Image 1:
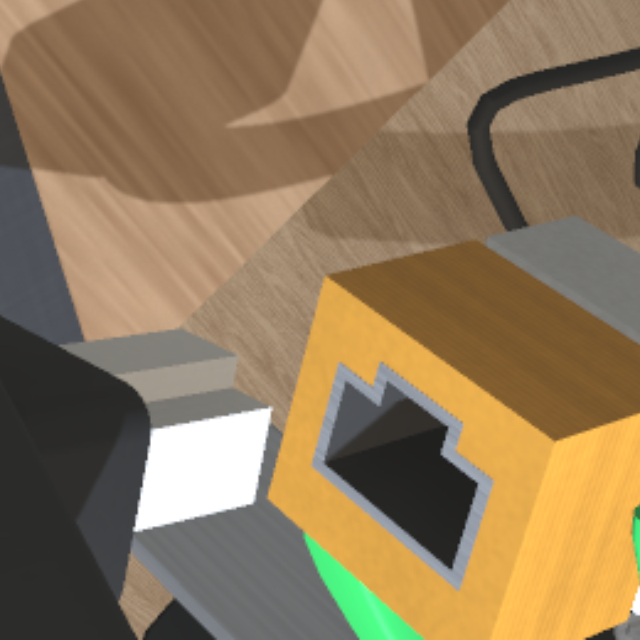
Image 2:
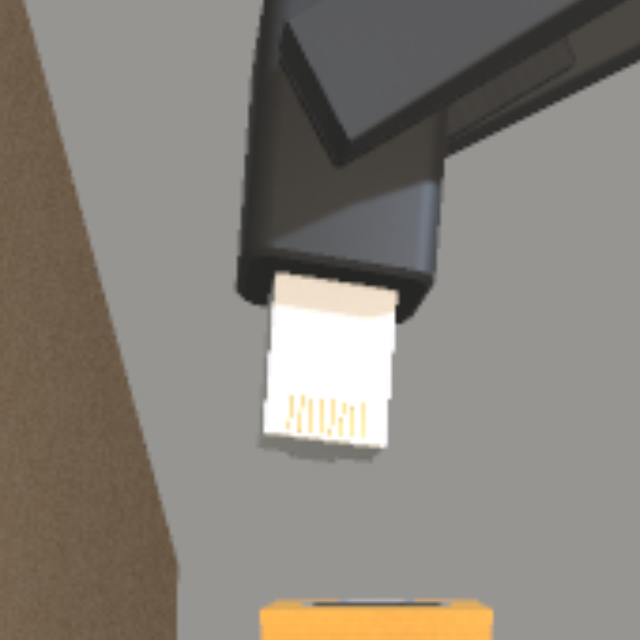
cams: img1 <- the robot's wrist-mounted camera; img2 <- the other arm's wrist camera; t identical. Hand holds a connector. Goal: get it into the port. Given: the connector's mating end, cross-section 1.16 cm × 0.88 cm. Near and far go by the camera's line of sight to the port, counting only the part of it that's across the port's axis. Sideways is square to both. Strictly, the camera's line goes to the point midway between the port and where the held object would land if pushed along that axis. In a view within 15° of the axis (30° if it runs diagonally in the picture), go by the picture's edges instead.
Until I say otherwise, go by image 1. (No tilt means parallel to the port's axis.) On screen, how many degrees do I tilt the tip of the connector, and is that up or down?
3°, up

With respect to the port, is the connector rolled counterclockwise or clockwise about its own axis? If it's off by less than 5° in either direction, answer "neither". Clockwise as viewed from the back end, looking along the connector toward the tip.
counterclockwise

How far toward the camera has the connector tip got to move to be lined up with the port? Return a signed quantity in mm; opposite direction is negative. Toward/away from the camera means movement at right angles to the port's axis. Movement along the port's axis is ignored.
0.5

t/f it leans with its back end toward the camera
true
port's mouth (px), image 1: [397, 472]
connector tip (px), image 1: [197, 419]
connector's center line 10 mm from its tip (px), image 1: [93, 438]
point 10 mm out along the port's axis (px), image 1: [292, 506]
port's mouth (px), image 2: [376, 604]
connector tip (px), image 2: [320, 448]
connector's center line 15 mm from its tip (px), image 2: [332, 292]
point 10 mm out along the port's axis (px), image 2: [376, 497]
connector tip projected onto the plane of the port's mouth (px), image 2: [321, 602]
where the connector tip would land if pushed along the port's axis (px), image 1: [355, 375]
